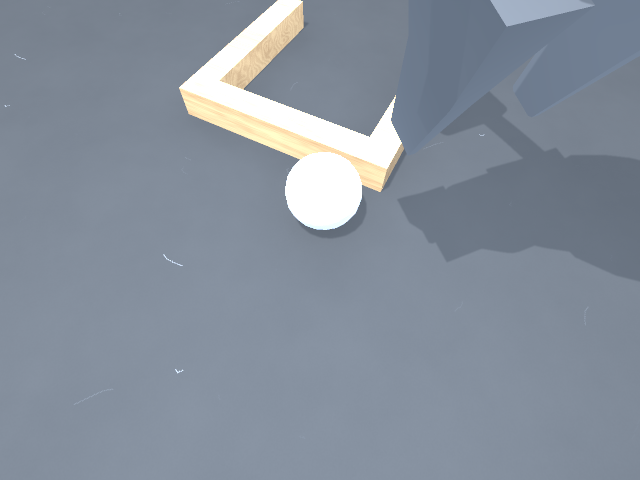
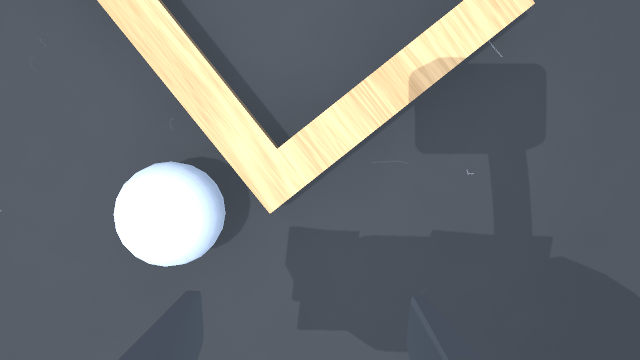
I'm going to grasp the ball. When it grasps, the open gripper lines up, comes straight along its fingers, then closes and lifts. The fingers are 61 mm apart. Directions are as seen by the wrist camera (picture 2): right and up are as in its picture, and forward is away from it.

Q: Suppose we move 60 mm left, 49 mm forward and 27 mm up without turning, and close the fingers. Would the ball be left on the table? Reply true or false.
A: false
